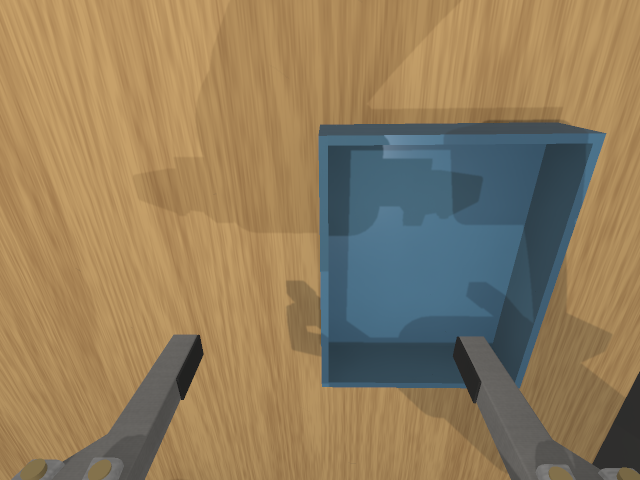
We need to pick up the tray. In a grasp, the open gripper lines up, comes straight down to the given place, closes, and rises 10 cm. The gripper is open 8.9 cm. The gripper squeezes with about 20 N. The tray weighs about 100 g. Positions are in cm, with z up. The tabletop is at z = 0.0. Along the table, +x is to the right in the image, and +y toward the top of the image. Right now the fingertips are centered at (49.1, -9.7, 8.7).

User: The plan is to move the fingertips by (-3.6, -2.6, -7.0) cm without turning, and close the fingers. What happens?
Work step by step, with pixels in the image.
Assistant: Open fingertips: (186, 292) and (342, 292)
Their height above the table: 1.7 cm
Way in: clear.
The fingers overlap it by 1.6 cm from their tips.
Width at the pads: 0.4 cm
Once gripped, the pads press on it head-on.
Weight: about 100 g
Center of mass: (425, 261), 5.8 cm horizontally from the middle of where it's gripped
The pads can hold that.
Answer: It's held firmly, and lifts cleanly.

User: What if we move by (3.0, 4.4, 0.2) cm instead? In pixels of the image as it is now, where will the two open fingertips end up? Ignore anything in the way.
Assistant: (279, 235) and (588, 235)

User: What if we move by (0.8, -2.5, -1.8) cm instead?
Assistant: (241, 359) and (448, 360)
